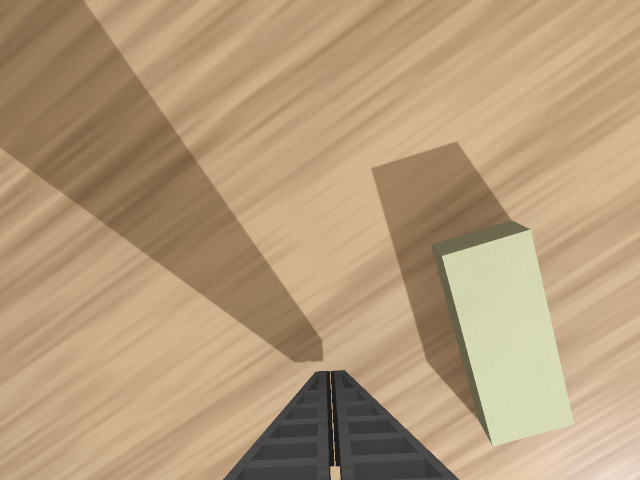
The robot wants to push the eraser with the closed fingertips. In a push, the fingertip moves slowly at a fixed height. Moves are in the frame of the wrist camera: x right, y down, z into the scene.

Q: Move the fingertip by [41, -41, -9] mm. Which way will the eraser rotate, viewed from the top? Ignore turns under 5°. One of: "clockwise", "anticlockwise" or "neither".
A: clockwise
